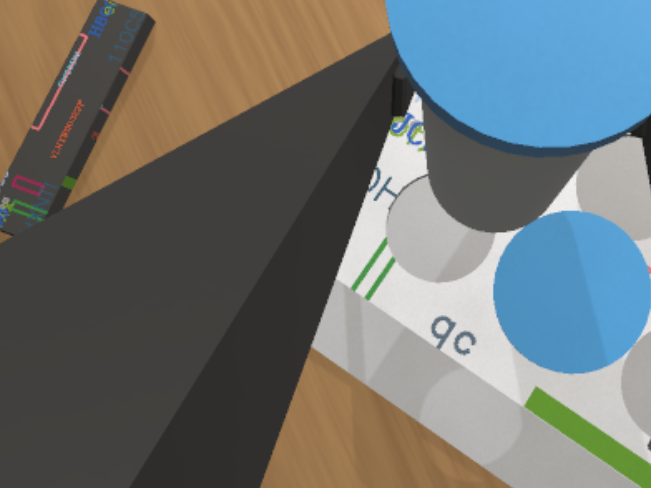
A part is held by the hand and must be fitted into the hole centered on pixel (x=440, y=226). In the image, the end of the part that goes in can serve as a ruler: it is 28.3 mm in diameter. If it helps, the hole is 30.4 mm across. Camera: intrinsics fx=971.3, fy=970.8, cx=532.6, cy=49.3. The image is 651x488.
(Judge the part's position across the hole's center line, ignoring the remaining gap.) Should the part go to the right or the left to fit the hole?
It should go to the left.

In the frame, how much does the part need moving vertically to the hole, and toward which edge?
4.0 mm, toward the bottom edge

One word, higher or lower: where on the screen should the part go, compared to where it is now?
lower

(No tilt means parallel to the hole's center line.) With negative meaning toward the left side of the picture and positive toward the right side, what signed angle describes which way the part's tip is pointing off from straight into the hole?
-3°

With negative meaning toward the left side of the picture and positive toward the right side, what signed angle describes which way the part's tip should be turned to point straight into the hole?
+3°

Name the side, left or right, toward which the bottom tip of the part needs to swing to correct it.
right
